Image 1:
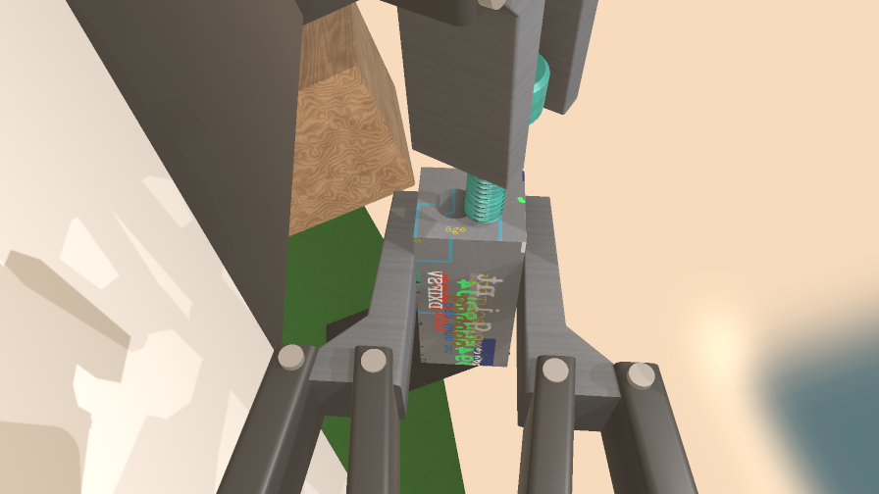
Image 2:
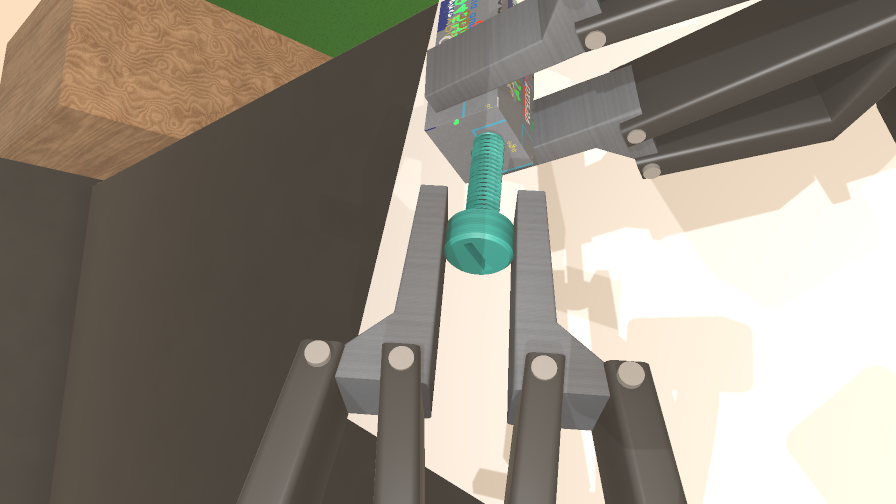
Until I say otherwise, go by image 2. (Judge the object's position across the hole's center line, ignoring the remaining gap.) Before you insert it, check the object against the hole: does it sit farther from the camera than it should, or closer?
Closer
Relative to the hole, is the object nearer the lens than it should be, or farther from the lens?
Nearer
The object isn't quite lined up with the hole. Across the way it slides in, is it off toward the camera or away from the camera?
toward
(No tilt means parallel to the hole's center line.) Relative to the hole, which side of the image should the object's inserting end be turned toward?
Left
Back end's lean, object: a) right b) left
b
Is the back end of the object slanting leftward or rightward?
It slants leftward.
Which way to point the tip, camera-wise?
Toward the camera.
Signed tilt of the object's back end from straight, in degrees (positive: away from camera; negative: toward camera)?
-2°
